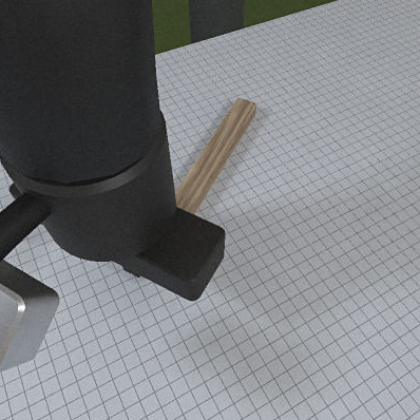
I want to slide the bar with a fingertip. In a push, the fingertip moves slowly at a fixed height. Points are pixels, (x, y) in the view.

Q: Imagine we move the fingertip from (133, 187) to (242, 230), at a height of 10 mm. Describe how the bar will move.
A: It slides, and turns counterclockwise by about 40° (seen from above).
